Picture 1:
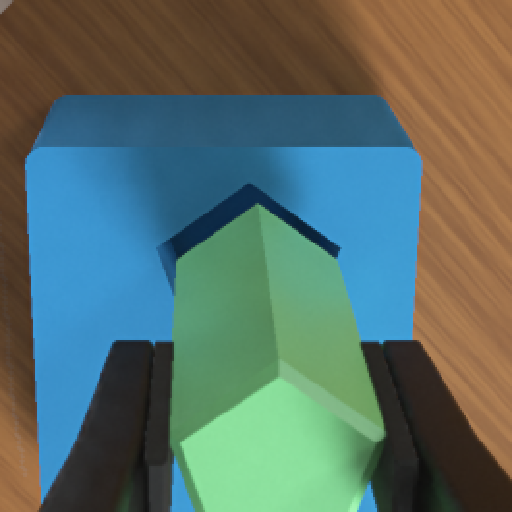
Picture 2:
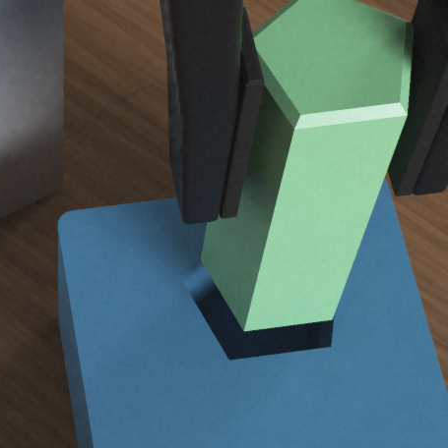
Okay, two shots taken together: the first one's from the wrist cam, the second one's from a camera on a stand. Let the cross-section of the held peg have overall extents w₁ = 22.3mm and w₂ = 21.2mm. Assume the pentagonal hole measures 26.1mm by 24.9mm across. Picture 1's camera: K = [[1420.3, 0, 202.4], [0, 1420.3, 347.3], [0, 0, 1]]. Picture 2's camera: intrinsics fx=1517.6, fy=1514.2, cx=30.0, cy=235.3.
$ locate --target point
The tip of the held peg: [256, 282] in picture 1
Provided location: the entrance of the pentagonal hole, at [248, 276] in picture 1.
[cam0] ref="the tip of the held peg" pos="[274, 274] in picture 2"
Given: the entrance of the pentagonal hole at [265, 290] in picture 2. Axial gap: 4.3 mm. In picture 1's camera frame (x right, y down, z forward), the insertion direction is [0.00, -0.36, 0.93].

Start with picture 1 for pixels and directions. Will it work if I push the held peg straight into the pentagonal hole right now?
Yes. It's lined up and straight, so push it straight in.
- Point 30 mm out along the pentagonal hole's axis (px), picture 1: [255, 352]
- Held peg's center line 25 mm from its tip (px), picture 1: [263, 346]
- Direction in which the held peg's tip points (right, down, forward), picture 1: [0.00, -0.36, 0.93]
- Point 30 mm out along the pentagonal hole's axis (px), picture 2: [290, 197]
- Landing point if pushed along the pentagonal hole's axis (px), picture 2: [271, 286]
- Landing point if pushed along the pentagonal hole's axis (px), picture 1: [255, 272]
